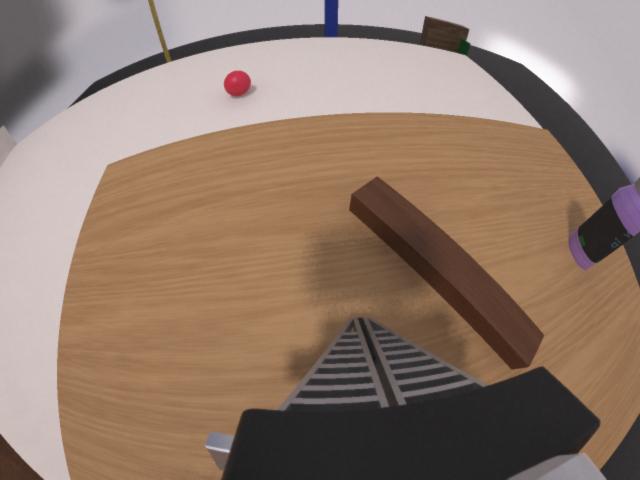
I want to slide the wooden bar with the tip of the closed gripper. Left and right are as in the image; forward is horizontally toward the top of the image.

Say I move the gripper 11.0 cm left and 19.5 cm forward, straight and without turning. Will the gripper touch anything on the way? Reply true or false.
false

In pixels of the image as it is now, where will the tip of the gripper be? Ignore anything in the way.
[231, 114]

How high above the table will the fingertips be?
1.1 cm
